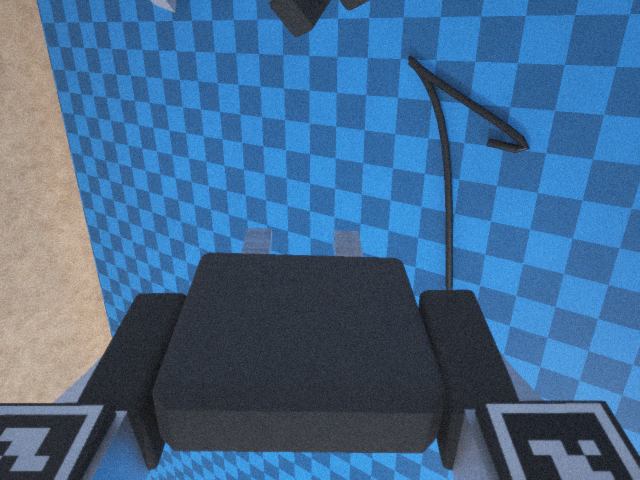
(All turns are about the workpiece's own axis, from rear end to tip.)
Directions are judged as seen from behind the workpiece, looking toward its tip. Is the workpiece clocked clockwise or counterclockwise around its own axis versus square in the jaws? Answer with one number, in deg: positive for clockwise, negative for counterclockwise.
4.5
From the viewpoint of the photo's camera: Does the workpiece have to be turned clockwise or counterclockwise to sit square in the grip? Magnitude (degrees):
counterclockwise, 4.5 deg
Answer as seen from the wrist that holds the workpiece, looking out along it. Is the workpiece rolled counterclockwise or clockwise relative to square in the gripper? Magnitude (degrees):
clockwise, 4.5 deg
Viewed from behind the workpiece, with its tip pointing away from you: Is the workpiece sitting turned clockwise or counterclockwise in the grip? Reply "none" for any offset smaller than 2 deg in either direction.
clockwise
